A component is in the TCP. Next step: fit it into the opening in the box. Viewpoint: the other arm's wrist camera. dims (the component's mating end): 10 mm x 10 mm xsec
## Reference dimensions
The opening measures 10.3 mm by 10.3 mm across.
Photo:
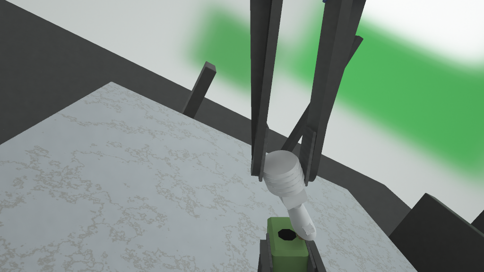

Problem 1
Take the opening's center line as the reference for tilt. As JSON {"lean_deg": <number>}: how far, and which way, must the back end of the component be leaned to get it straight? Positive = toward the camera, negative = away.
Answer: {"lean_deg": -8}
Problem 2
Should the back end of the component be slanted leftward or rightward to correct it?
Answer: It should be slanted rightward.
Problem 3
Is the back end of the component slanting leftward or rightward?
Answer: It slants leftward.
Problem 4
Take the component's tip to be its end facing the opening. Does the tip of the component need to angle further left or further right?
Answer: Further left
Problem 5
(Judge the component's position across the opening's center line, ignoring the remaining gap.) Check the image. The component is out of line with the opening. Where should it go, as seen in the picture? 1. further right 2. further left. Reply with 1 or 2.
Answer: 2
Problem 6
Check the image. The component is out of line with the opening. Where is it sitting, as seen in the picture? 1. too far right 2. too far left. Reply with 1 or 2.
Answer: 1
